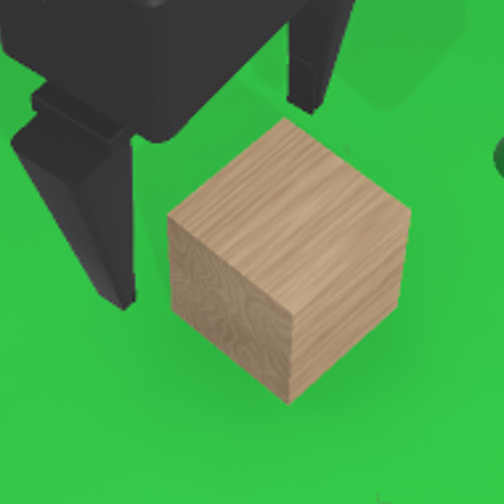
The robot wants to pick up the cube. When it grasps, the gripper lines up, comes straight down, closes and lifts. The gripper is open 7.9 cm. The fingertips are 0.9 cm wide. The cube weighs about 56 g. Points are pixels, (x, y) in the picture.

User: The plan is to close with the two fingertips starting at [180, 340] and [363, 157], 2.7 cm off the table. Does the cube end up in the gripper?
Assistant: Yes.
